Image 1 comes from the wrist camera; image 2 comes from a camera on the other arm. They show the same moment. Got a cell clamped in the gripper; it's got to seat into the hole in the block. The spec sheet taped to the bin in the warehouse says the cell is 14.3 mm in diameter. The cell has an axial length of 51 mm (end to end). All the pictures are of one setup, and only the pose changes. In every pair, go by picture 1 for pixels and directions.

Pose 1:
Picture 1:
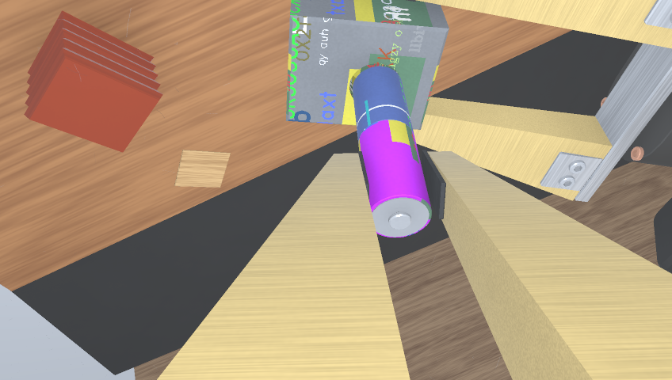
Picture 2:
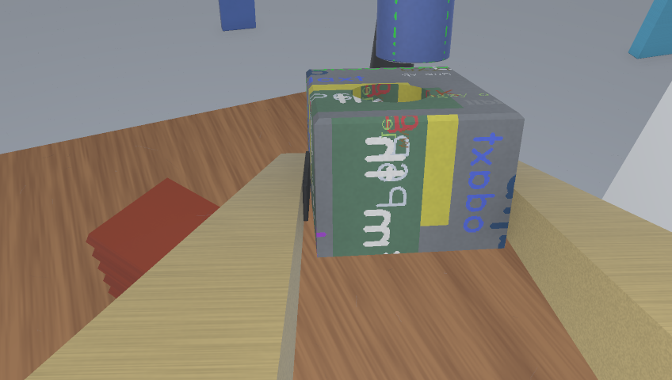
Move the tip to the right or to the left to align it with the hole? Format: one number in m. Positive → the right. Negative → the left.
-0.001
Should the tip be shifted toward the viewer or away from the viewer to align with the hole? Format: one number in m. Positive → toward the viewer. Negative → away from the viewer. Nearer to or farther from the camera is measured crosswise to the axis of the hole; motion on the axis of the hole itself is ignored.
-0.004
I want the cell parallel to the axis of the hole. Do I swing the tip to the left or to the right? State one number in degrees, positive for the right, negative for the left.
1
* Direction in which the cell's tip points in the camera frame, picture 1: [-0.04, -0.72, 0.70]

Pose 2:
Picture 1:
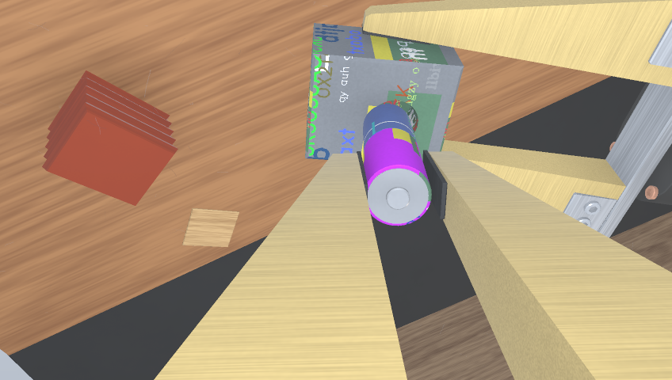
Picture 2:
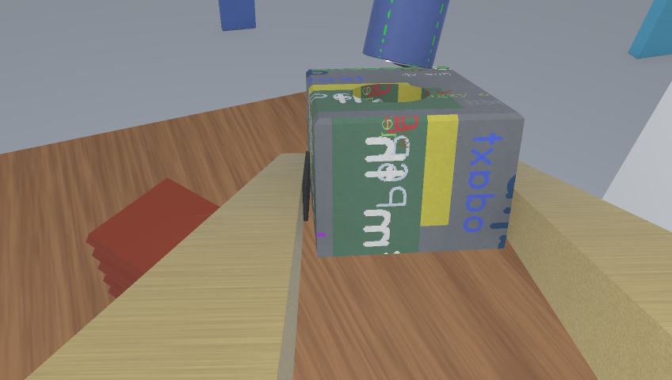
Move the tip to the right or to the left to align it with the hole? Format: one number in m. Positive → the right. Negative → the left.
0.002
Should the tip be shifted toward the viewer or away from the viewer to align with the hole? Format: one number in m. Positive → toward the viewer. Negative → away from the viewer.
-0.003
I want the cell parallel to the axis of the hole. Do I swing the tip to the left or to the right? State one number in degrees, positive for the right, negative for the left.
-1
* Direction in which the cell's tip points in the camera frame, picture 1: [0.05, -0.41, 0.91]

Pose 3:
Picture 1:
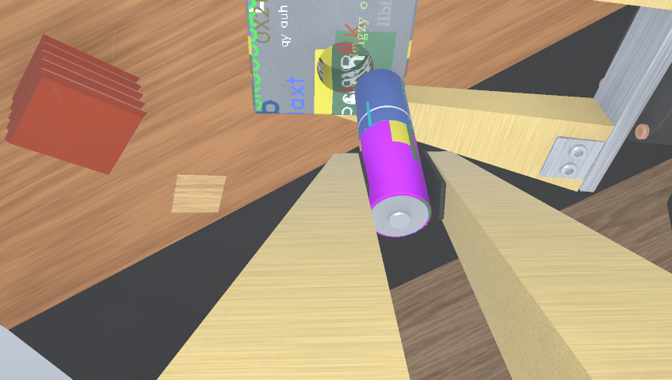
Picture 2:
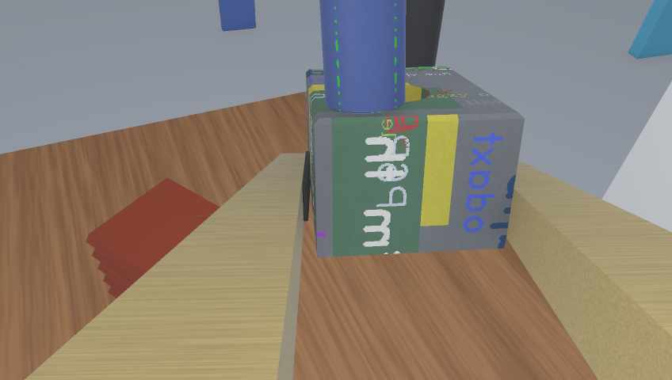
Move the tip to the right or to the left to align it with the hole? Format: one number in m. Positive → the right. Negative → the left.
-0.009
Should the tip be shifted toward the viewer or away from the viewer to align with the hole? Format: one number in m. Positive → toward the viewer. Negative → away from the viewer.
0.008
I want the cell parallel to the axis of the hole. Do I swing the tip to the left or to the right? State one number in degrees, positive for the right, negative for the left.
-1
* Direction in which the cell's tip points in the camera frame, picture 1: [-0.02, -0.70, 0.72]
